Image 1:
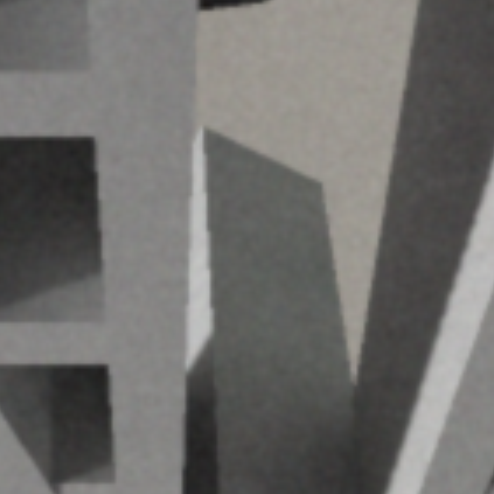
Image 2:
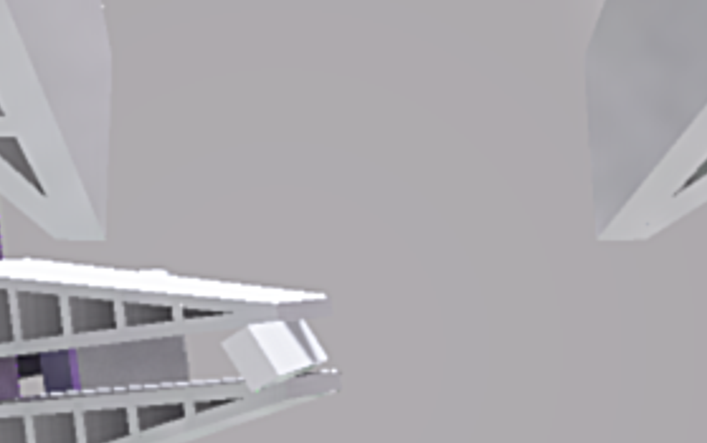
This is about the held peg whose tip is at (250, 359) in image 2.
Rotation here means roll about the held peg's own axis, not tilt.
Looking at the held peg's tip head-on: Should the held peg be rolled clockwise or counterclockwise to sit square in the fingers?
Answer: clockwise
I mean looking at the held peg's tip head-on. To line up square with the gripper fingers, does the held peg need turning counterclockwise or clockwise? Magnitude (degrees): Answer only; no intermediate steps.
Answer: clockwise, 26°
